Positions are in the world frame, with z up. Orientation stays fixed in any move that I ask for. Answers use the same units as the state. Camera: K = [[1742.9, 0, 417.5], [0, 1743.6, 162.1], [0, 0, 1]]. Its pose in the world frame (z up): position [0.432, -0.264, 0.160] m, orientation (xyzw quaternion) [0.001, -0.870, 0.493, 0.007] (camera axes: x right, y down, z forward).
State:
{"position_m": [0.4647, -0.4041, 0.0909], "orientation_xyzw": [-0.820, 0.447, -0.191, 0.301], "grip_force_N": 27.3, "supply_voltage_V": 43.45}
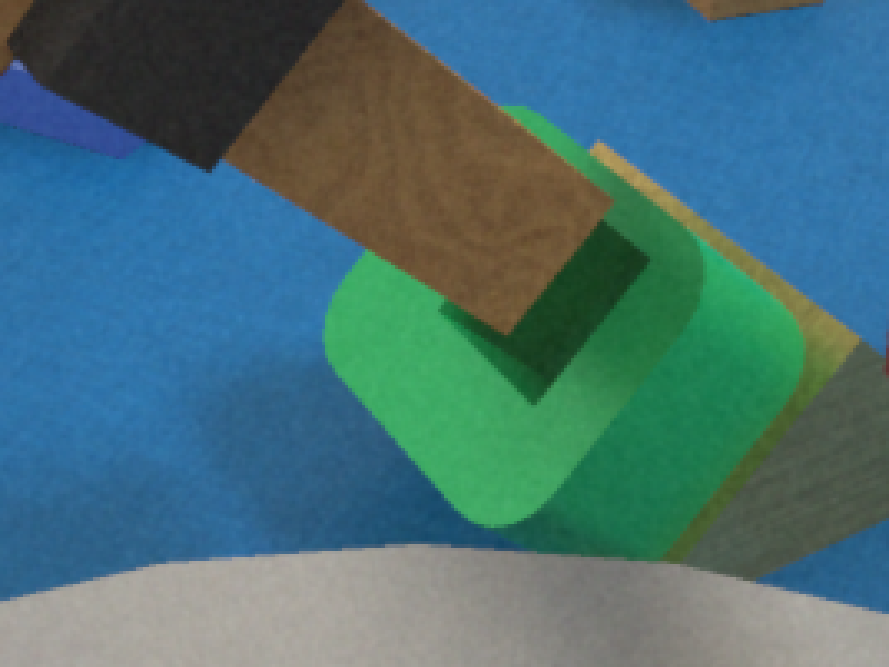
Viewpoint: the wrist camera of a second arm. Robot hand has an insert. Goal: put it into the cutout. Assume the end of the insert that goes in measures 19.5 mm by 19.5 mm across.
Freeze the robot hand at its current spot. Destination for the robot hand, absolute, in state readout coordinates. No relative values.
[0.4647, -0.4041, 0.0909]
